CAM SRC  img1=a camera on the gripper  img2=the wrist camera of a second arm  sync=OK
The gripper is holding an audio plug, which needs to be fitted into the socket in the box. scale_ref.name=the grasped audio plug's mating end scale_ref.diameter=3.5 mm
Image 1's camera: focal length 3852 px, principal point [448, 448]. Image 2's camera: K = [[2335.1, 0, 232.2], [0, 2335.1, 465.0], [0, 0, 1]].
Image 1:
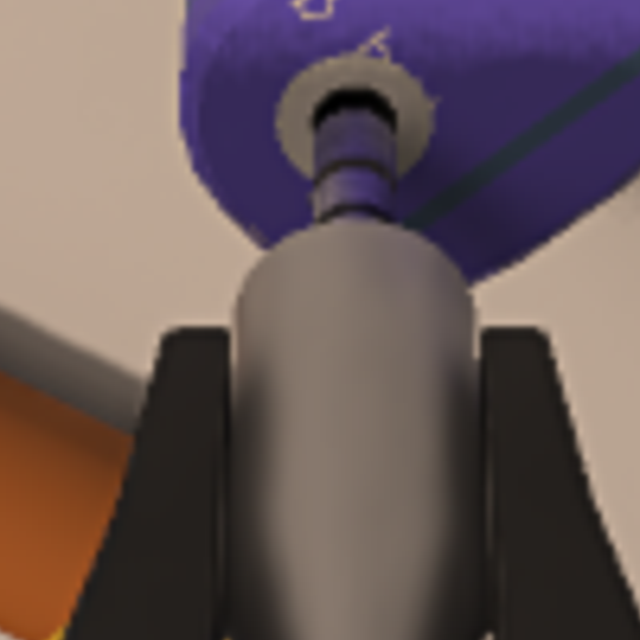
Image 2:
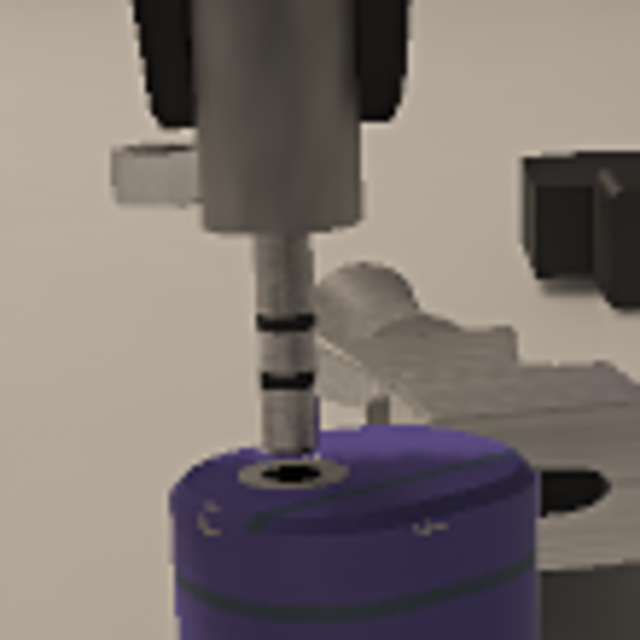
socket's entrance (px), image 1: [354, 122]
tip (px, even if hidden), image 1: [354, 139]
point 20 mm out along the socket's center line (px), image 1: [355, 388]
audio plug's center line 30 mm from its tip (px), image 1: [356, 569]
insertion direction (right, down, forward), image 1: [-0.02, -0.58, 0.81]
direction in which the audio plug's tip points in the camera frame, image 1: [-0.02, -0.58, 0.81]
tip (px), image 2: [291, 451]
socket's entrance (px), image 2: [292, 474]
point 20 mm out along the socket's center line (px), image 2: [278, 144]
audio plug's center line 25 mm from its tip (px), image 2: [273, 32]
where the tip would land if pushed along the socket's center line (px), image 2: [292, 474]
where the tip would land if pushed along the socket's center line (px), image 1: [354, 122]
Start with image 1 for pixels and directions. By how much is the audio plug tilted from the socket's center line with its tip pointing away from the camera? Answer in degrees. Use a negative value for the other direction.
0
